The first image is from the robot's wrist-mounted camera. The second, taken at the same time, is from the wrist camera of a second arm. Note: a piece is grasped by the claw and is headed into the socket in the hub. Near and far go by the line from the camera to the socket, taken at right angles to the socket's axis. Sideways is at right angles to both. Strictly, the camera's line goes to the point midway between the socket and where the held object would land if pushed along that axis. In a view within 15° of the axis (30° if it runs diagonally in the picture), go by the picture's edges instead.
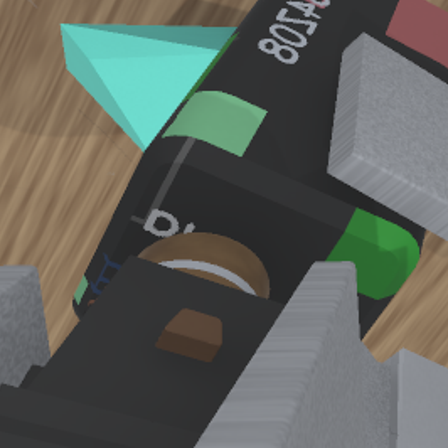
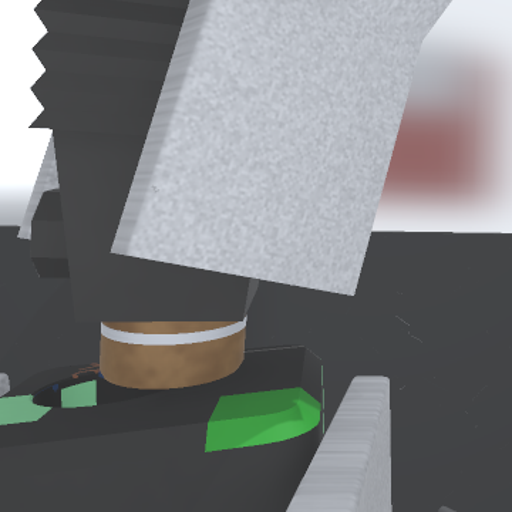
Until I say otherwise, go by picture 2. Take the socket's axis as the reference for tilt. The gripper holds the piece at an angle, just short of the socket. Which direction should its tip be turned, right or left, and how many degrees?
Right, 4 degrees
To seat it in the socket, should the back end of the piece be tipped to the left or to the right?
left
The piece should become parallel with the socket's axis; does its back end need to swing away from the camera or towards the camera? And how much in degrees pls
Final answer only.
5 degrees away
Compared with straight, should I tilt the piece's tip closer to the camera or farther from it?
Closer to the camera.
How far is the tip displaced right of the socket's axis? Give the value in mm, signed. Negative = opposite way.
6
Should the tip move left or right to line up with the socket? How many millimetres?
6 mm left
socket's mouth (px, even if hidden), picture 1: [195, 308]
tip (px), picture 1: [202, 280]
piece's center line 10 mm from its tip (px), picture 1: [172, 353]
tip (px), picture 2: [174, 366]
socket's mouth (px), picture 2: [115, 383]
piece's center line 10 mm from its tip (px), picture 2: [179, 278]
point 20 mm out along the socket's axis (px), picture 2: [109, 197]
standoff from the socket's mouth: 1 mm
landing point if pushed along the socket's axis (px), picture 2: [174, 375]
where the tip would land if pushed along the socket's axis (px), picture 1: [205, 274]
